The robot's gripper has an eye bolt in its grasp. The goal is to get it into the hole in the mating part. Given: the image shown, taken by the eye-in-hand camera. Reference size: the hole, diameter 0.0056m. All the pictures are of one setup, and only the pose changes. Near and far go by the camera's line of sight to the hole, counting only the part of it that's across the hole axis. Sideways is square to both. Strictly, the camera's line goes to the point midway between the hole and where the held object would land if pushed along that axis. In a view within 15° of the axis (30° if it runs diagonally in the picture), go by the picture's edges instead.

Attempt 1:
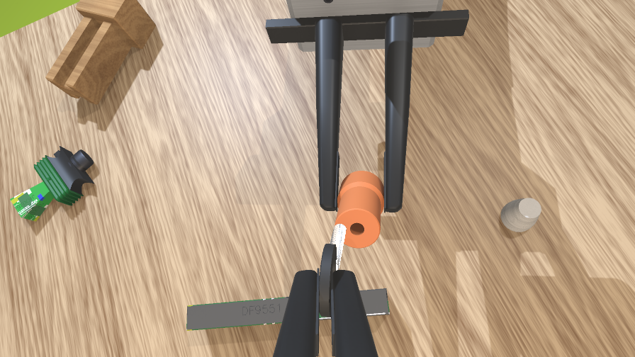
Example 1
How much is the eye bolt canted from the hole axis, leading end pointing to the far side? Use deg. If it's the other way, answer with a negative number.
5.1
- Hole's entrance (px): (357, 229)

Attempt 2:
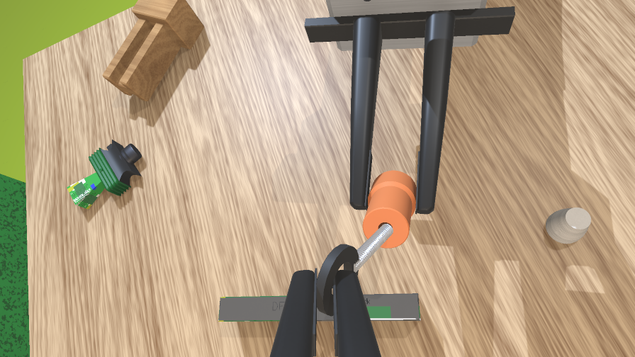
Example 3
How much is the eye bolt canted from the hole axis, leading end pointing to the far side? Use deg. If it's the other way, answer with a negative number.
-2.4
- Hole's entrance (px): (385, 228)

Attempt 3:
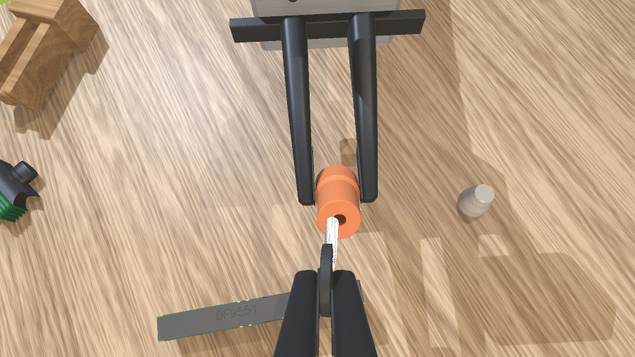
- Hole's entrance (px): (339, 220)

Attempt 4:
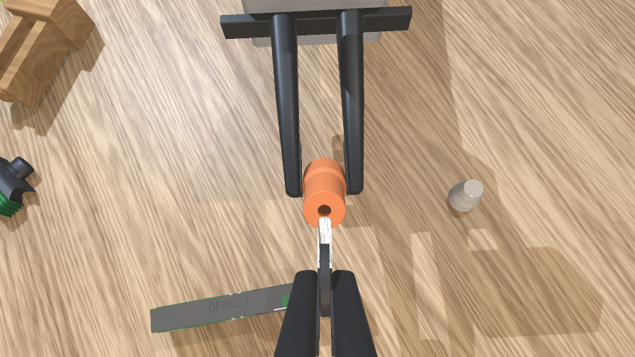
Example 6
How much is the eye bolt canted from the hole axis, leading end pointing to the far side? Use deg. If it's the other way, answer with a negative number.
0.0
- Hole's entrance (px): (324, 210)

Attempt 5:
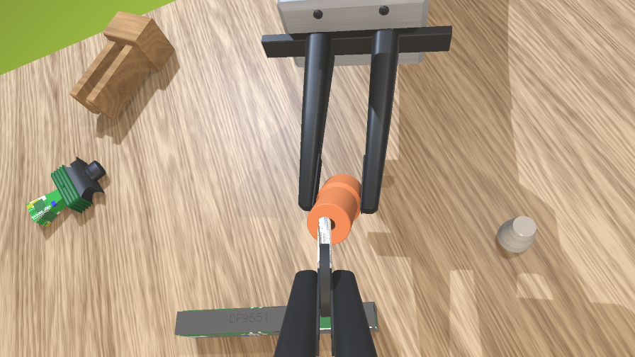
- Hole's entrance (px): (328, 224)

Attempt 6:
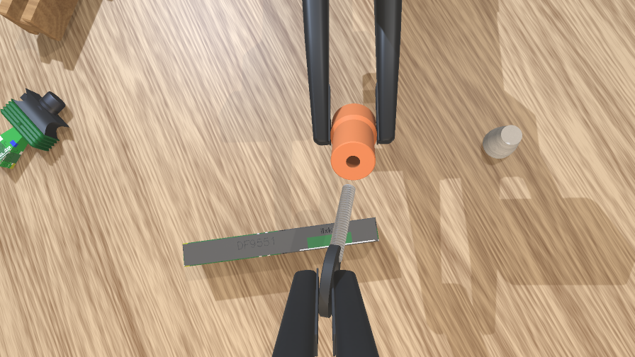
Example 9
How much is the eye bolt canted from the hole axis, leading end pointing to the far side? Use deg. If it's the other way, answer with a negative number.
-18.3
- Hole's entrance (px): (353, 161)
